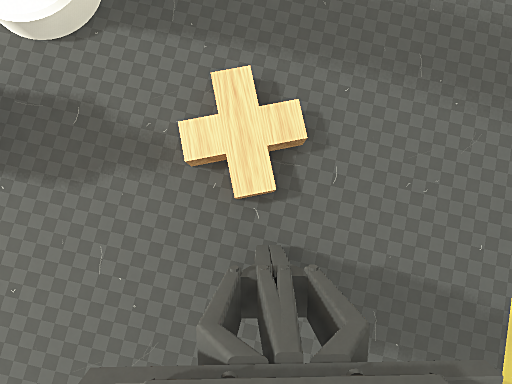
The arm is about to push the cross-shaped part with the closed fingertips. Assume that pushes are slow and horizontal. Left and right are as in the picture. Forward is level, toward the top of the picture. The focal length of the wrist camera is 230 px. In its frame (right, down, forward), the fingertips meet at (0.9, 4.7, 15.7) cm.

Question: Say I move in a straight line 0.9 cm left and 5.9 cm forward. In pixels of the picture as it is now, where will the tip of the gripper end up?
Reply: (255, 175)

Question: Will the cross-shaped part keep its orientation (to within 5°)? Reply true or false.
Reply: true

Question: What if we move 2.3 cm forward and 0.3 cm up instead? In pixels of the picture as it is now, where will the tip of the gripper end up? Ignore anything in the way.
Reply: (268, 228)

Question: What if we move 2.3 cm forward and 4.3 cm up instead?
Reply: (274, 232)
